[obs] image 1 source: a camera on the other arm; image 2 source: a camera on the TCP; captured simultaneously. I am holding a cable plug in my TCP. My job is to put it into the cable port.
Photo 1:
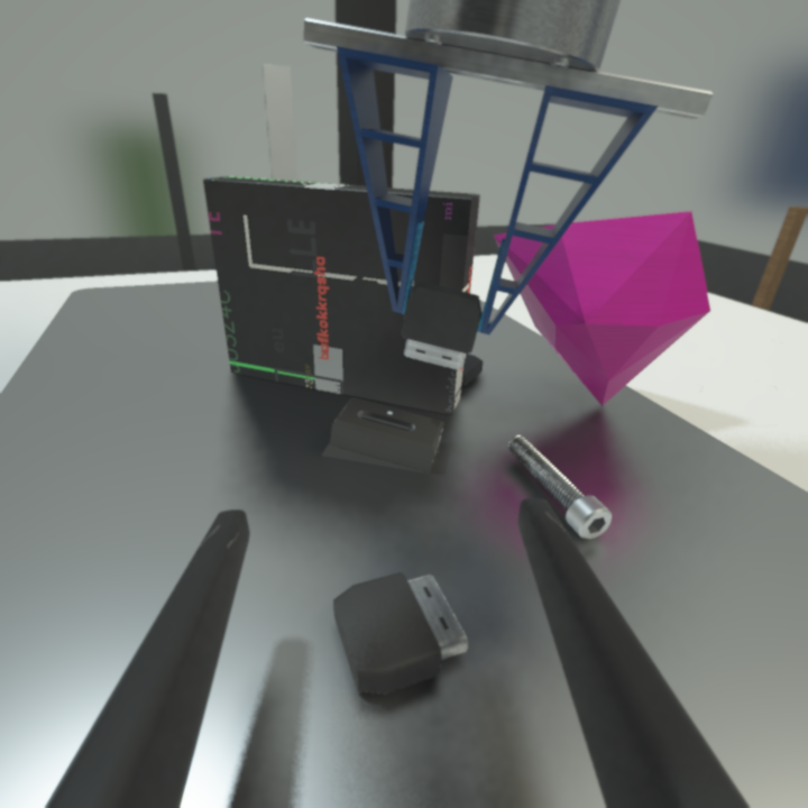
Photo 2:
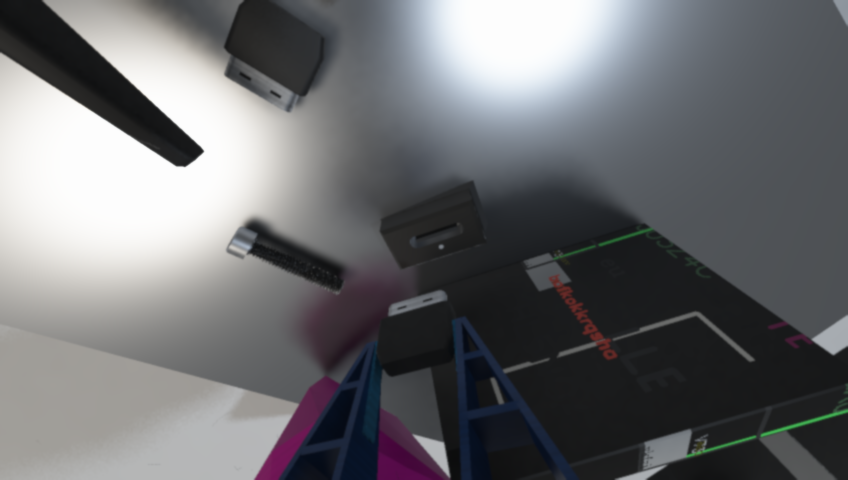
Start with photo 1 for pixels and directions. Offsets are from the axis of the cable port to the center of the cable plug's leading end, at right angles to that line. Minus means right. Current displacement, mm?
-13 mm
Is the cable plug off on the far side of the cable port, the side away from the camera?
Yes
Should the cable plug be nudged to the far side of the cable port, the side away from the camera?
No
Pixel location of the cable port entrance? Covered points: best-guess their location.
(386, 420)
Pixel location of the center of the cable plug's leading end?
(433, 360)
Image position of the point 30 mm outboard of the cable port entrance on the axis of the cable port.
(398, 352)
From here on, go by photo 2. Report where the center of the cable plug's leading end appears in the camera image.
(417, 302)
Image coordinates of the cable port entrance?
(436, 235)
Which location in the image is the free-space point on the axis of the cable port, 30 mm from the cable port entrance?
(438, 281)
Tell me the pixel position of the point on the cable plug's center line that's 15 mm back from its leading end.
(417, 332)
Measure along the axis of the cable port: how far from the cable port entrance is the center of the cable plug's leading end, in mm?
26 mm
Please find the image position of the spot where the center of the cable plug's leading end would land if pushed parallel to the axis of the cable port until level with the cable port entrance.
(418, 261)
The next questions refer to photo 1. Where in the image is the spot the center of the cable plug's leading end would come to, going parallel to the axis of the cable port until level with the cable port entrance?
(420, 416)
